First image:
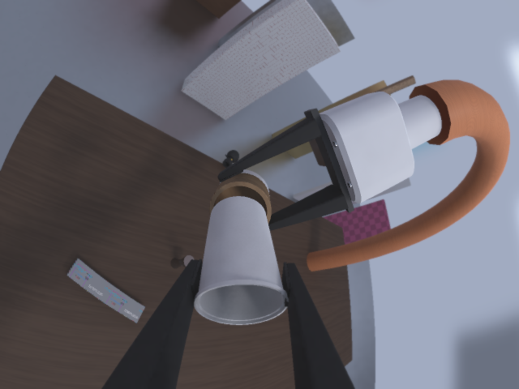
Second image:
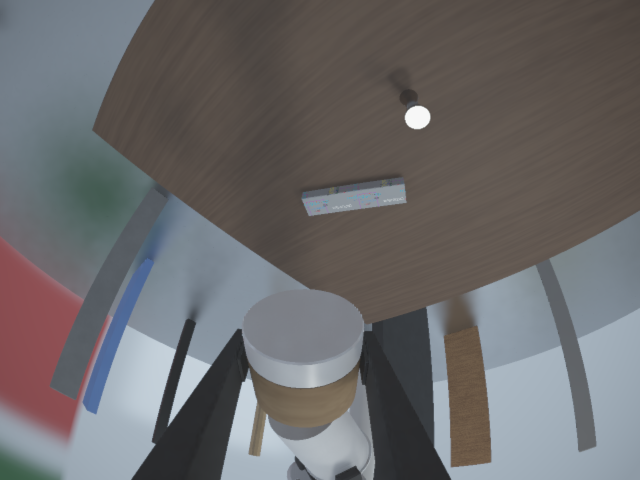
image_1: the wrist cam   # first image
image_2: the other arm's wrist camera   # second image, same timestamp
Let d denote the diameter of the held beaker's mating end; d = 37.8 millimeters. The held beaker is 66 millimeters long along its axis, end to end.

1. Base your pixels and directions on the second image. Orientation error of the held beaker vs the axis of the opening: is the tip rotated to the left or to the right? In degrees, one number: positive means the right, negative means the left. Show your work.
Tip at (302, 408)
50 mm back along its center line: (330, 445)
If it were straight, that would be at (305, 450)
The difference has a component of 25.6 px to the right
At about 1.62 px/mm, that's 25.6 / 1.62 = 15.8 mm
Its tail end leans asin(15.8 / 50) = 18° that way, so its tip points to the left
Answer: -18

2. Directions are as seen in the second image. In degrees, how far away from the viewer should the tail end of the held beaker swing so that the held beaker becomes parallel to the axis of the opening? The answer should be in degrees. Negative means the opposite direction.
-2

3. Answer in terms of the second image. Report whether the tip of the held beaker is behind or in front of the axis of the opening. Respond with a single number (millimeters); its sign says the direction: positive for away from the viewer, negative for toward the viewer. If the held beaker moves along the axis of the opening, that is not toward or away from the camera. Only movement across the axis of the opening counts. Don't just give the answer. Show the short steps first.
The second image: tip at (302, 408), opening at (305, 386)
The first image: tip at (238, 218), opening at (239, 211)
Let g be the gap along the axis, d the offset away from the second image's camera, and s the offset to the right in the second image
s ≈ -2.0 mm
In the second image it looks 11.4 mm out along the axis: 0.63 g - 0.78 d - 0.01 s = 11.4
In the first image it looks 4.6 mm out along the axis: 0.39 g + 0.48 d + 0.78 s = 4.6
Solving: g = 16.9 mm, d = -0.9 mm
Answer: -0.9

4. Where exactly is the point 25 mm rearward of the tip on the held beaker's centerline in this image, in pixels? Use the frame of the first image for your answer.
(239, 246)

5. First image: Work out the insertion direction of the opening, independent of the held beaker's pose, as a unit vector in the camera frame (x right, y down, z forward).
[0.00, -0.28, 0.96]

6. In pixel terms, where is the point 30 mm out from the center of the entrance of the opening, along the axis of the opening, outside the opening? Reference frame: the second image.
(306, 419)

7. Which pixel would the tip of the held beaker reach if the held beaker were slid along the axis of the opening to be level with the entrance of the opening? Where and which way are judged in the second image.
(301, 388)

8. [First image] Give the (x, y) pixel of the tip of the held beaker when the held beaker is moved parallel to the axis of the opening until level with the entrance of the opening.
(240, 209)

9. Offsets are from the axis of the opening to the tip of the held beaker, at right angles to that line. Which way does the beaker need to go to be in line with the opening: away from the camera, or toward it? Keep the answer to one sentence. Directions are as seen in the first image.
It needs to go away from the camera.

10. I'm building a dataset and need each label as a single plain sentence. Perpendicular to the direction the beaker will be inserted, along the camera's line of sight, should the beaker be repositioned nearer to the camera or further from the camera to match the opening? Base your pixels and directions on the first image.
It should be repositioned further from the camera.
